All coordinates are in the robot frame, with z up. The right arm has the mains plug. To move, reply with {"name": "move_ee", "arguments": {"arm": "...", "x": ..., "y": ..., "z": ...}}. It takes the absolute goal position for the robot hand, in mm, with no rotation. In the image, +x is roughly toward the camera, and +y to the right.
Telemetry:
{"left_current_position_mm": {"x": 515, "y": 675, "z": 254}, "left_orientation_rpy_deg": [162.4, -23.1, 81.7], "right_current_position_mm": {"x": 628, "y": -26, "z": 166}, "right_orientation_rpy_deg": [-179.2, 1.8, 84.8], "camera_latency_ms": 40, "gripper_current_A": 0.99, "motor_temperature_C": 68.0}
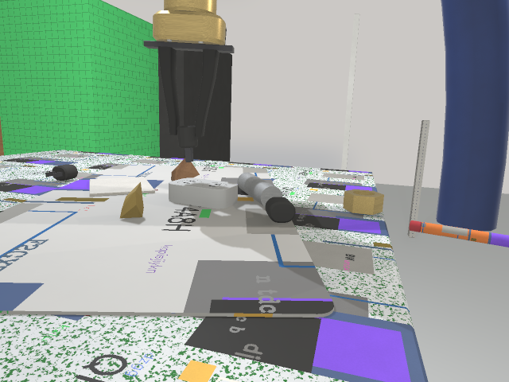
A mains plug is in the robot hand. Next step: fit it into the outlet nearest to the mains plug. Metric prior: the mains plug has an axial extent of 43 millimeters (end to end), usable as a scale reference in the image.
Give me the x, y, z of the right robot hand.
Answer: {"x": 628, "y": -26, "z": 166}
